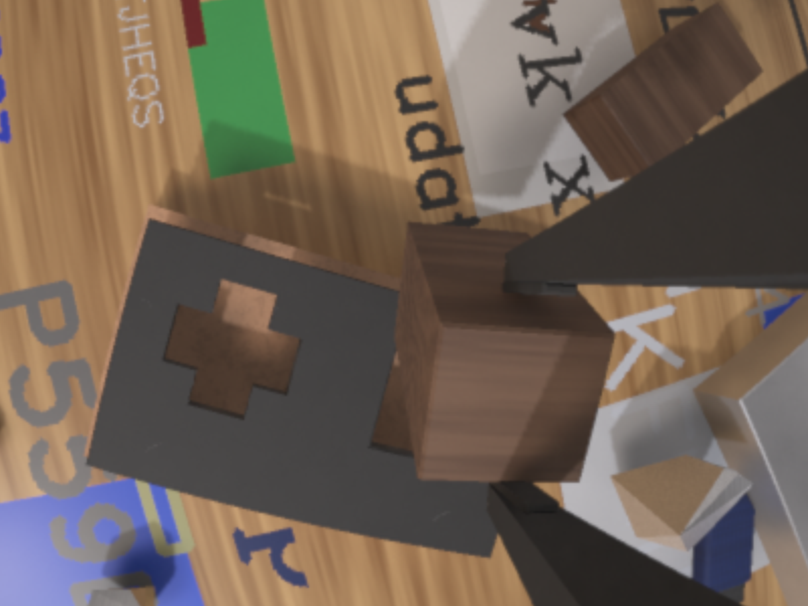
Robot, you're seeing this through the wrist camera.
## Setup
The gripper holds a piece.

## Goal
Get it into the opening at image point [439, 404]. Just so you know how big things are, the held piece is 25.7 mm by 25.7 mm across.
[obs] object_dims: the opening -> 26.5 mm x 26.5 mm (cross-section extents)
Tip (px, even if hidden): (459, 283)
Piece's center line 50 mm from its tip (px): (507, 391)
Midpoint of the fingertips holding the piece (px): (510, 383)
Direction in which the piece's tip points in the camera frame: [-0.09, -0.29, 0.95]
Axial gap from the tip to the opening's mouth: 13 mm
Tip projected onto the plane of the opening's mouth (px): (444, 283)
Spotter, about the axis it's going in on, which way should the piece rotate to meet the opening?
Clockwise
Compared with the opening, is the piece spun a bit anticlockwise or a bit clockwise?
anticlockwise
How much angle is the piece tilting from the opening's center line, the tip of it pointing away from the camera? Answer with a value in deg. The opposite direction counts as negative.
1
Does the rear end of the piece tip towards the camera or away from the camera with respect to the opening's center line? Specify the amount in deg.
Towards, 1°
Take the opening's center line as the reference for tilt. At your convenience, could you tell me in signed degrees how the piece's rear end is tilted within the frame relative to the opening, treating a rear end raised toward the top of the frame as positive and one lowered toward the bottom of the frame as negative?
-21°
